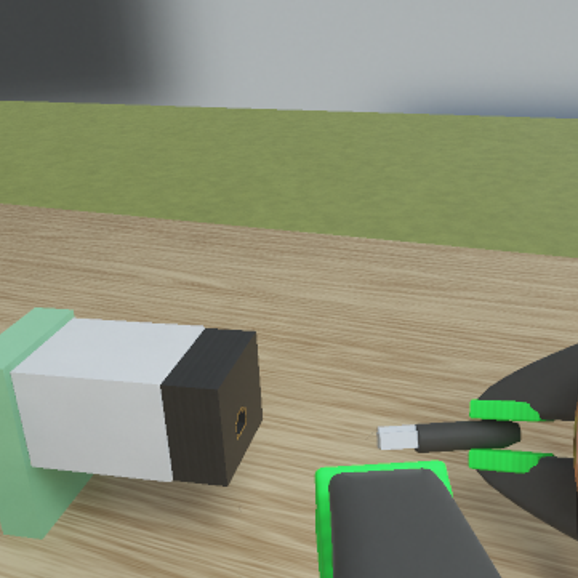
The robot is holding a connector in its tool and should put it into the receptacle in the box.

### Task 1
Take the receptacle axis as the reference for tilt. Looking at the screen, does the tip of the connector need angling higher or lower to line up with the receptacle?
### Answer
Higher
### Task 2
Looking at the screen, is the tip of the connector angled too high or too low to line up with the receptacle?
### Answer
Too low
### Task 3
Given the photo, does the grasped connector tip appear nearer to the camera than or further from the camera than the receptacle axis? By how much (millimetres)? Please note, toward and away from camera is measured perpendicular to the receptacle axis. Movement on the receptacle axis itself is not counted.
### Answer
Can't tell exactly from this view: somewhere between 12 mm nearer and 2 mm nearer. A closer look or another angle would help.
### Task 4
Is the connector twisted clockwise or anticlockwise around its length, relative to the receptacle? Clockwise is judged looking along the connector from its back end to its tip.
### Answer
clockwise
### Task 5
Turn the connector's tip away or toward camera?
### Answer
away
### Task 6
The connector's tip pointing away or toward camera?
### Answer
toward
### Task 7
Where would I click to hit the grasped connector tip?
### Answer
(378, 440)
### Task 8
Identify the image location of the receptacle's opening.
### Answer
(241, 423)
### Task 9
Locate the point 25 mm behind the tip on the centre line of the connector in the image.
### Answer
(440, 437)
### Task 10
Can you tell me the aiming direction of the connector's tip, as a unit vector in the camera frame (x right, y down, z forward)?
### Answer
[-1.00, 0.06, -0.02]
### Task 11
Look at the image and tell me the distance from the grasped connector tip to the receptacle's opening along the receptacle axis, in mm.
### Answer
60
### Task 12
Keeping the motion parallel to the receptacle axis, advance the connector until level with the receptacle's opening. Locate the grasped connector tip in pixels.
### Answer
(237, 427)
